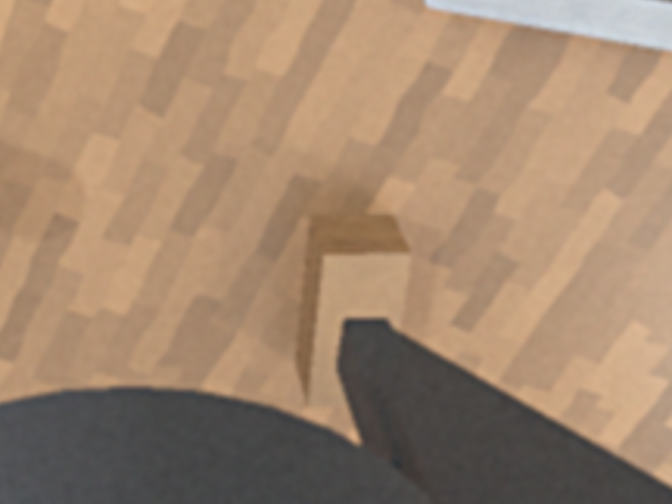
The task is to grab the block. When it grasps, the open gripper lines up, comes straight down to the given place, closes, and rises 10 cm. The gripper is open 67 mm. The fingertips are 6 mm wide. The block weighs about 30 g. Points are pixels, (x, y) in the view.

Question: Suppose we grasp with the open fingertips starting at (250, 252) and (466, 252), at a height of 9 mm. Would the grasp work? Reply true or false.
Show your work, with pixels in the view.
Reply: Way in: clear.
The fingers overlap it by 13 mm from their tips.
Width at the pads: 25 mm
Once gripped, the pads press on it head-on.
Weight: about 30 g
Center of mass: (350, 311), 21 mm horizontally from the middle of where it's gripped
The pads can hold that.
Answer: true
